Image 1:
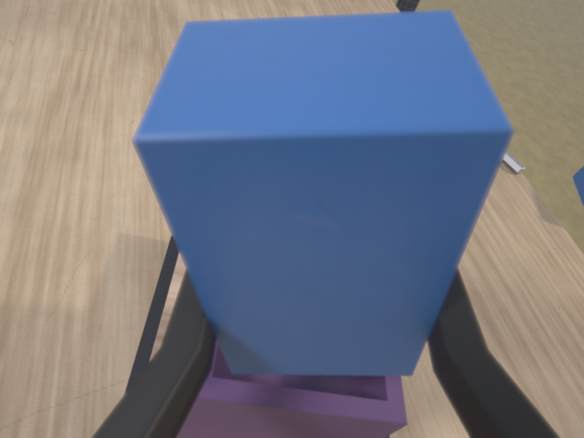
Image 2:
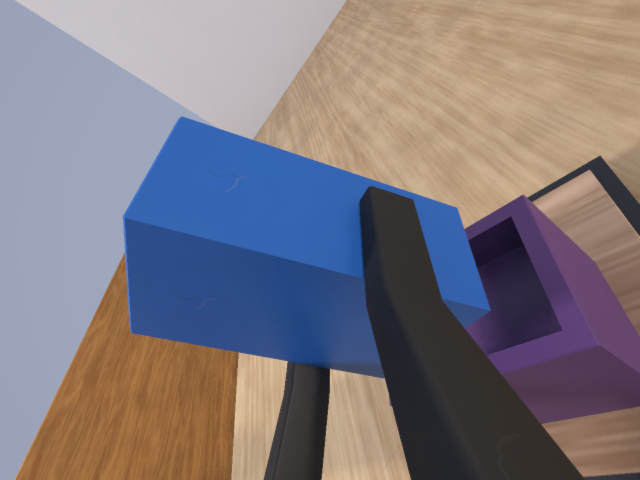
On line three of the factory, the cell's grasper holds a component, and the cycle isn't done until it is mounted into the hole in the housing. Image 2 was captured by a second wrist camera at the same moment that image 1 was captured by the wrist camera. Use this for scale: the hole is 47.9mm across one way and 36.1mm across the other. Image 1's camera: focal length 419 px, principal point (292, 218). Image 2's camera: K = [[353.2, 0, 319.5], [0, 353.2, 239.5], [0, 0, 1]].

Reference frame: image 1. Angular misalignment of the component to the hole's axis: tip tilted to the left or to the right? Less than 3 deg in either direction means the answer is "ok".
Right

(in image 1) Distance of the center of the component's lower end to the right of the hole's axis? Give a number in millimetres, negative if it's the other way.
0

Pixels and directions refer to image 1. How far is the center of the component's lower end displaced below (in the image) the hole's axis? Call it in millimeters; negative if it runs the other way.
5

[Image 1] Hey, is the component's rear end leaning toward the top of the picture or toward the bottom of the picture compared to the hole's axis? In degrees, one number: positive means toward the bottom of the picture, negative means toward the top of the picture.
-1
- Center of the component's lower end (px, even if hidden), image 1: (319, 317)
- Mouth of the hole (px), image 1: (304, 326)
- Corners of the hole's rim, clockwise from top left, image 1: (231, 260), (375, 287), (387, 401), (212, 377)
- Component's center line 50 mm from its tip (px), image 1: (318, 172)
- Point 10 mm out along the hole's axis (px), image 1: (314, 310)
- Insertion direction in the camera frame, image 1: [-0.26, 0.63, 0.73]
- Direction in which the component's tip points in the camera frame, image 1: [0.06, 0.66, 0.75]
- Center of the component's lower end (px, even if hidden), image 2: (422, 298)
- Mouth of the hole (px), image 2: (454, 301)
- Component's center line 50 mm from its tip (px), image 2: (239, 252)
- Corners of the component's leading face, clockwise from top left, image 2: (458, 210), (490, 310), (390, 377), (382, 291)
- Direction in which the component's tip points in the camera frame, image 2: [0.93, 0.26, 0.25]
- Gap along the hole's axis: 15 mm
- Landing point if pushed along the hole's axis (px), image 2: (457, 317)
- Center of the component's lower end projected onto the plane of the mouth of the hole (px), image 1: (303, 342)

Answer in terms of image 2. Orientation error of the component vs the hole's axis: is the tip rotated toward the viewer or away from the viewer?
Toward

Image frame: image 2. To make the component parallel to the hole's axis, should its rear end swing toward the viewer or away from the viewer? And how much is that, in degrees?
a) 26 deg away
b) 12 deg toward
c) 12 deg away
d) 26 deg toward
b
